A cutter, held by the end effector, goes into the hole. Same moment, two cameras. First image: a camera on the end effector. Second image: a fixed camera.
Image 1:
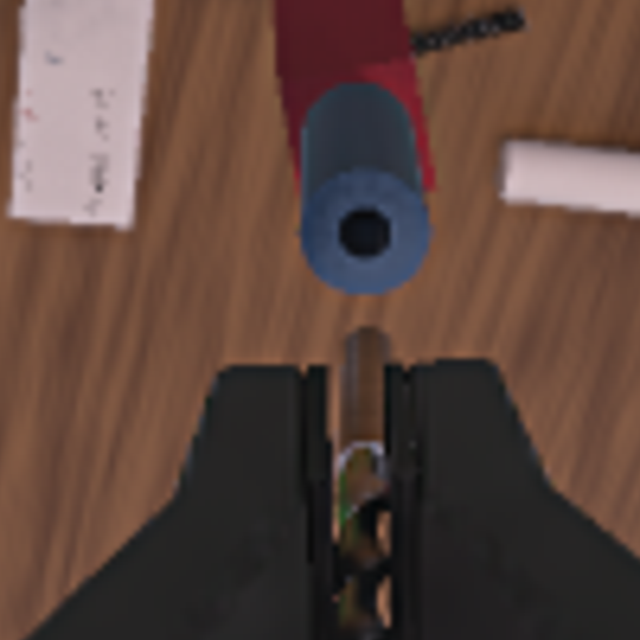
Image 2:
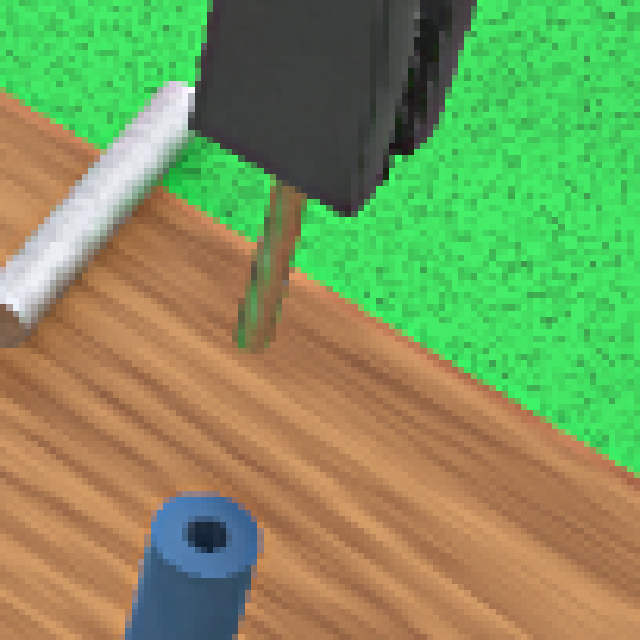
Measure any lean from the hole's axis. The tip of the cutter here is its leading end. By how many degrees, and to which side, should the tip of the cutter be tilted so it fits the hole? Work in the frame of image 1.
1.6° to the left
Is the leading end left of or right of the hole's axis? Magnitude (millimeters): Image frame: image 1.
left, 0.6 mm
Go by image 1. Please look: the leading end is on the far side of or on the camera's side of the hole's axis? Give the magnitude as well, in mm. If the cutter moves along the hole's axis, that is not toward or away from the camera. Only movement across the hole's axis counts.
far side, 0.7 mm
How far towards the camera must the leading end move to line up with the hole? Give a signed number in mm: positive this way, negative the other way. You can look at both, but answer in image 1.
+0.7
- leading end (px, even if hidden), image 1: [367, 348]
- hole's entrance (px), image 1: [365, 233]
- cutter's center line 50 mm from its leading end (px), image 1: [363, 573]
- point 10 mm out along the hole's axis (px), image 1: [367, 259]
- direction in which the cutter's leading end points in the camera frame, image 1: [0.00, -0.40, 0.92]
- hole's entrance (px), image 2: [206, 534]
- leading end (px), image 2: [251, 341]
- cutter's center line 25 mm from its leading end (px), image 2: [288, 202]
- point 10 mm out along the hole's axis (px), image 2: [218, 484]
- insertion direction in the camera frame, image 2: [-0.19, 0.73, 0.65]
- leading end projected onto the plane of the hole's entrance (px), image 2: [204, 529]
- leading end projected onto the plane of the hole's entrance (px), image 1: [360, 239]
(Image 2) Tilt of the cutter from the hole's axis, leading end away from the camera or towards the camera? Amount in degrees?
towards, 1.4 degrees
